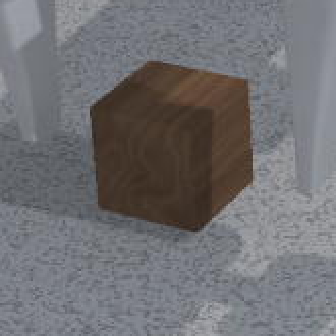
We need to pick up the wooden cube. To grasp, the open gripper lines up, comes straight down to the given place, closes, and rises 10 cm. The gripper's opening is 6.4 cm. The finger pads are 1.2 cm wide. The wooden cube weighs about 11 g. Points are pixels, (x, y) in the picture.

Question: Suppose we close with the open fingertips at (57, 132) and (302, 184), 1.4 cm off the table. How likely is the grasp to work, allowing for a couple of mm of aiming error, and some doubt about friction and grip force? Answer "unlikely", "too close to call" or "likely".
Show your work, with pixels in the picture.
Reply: Way in: clear.
The fingers overlap it by 1.2 cm from their tips.
Width at the pads: 2.6 cm
Once gripped, the pads press on it head-on.
Weight: about 11 g
Center of mass: (173, 144), 0.7 cm horizontally from the middle of where it's gripped
The pads can hold that.
Answer: likely
